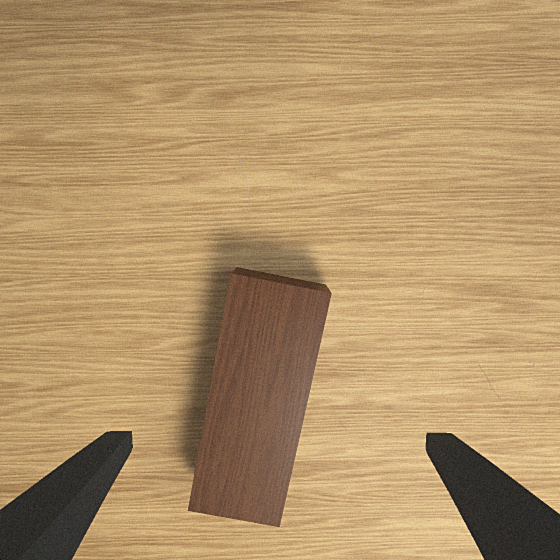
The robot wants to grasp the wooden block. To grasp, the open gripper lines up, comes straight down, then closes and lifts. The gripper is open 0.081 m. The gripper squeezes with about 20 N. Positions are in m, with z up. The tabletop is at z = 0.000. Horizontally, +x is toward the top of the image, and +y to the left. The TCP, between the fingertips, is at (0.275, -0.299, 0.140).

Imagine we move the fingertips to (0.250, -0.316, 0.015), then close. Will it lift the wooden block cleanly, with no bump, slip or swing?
No.
